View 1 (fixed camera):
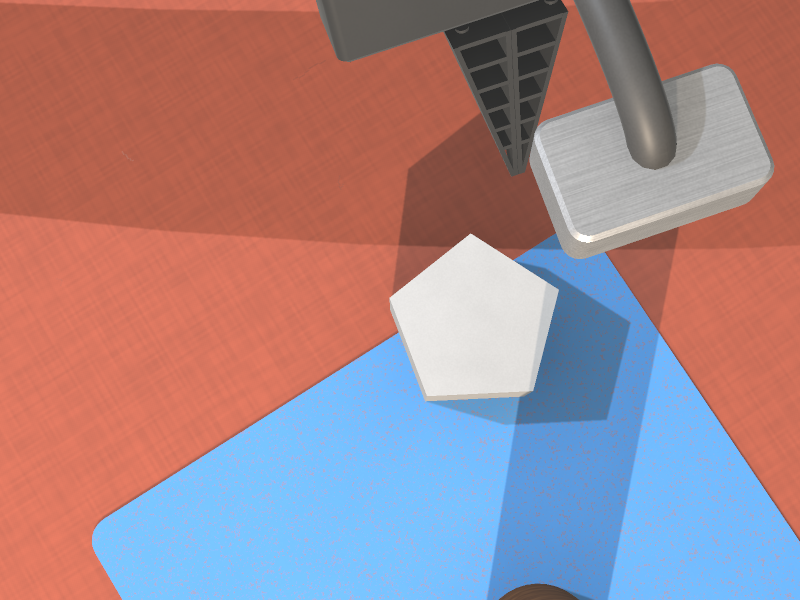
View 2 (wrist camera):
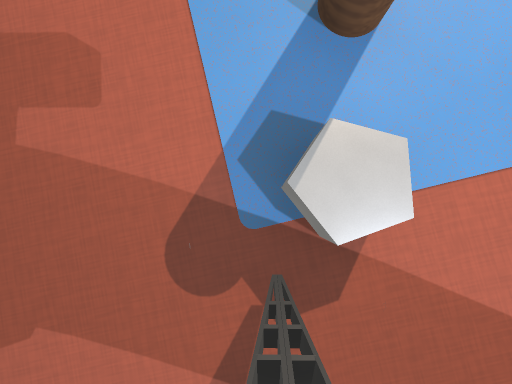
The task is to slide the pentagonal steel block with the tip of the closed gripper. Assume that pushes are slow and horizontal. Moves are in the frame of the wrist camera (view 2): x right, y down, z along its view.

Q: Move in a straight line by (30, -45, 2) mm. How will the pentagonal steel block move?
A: It slides along with almost no turn.

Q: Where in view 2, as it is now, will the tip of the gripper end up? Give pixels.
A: (324, 205)

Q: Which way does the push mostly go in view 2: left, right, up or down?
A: up

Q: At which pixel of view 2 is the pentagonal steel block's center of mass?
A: (342, 183)

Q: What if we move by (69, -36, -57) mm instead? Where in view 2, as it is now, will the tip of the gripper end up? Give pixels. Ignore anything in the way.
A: (488, 242)

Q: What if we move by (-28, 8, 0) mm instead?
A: (231, 290)
